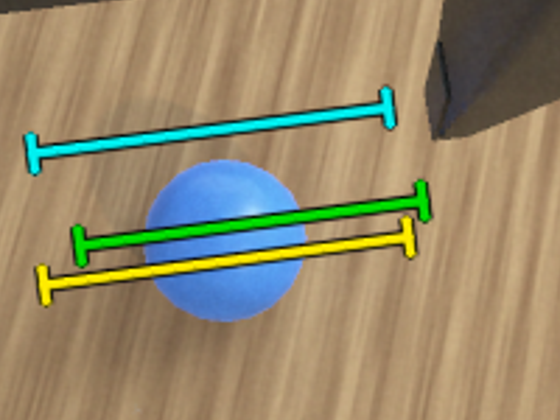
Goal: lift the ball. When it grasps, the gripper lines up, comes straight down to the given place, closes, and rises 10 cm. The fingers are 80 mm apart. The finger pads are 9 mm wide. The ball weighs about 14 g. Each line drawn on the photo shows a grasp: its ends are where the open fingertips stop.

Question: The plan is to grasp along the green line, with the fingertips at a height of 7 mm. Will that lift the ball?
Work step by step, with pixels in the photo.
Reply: Open fingertips: [79, 245] and [422, 200]
Way in: clear.
The fingers overlap it by 28 mm from their tips.
Width at the pads: 35 mm
Once gripped, the pads press on it head-on.
Weight: about 14 g
Center of mass: [225, 240], 6 mm horizontally from the middle of where it's gripped
The pads can hold that.
Answer: Yes.
